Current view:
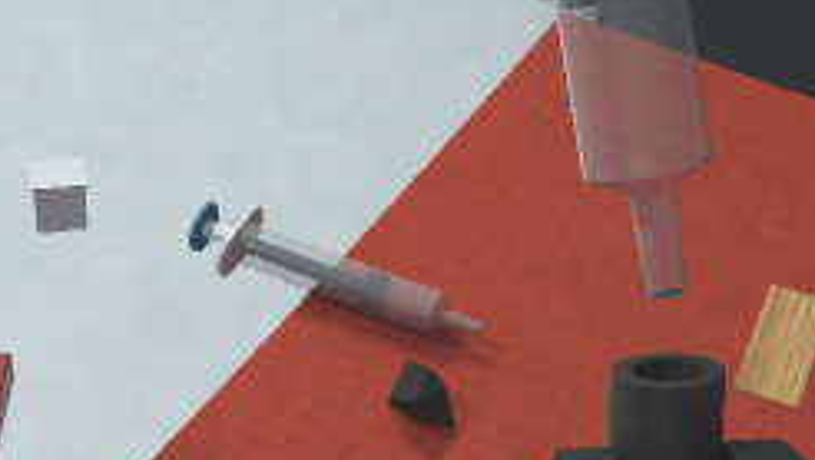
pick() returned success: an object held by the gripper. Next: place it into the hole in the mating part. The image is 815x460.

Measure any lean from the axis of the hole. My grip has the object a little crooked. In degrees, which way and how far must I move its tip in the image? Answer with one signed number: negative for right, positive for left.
9°

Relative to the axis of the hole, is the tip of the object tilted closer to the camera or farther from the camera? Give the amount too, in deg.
closer, 2 deg

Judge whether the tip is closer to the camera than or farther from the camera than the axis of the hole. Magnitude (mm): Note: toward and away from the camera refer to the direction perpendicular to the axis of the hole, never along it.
farther, 5.8 mm

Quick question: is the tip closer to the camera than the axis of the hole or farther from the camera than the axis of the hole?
farther

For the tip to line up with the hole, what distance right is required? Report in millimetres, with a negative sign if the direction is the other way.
0.3
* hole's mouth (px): (668, 369)
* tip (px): (667, 293)
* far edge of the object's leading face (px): (667, 289)
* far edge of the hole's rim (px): (668, 359)
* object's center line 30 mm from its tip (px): (629, 54)
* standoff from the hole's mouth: 8.0 mm
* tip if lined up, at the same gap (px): (669, 306)
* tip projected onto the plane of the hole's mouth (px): (666, 355)
